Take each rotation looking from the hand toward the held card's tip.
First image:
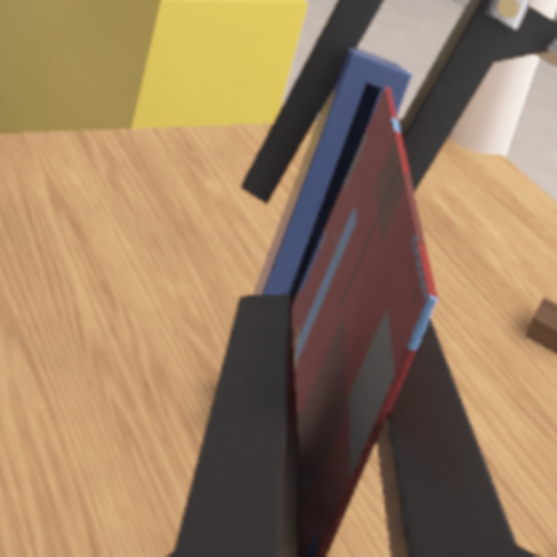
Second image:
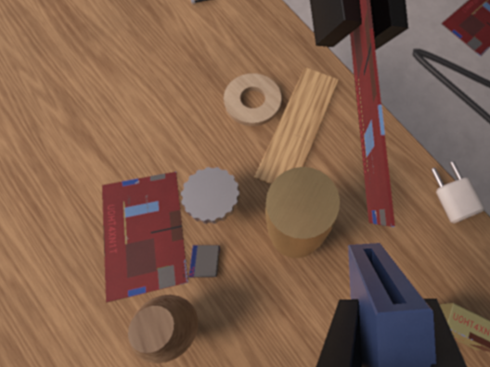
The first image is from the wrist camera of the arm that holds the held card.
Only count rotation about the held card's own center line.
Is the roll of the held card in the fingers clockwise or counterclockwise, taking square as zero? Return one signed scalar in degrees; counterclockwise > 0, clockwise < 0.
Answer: -26
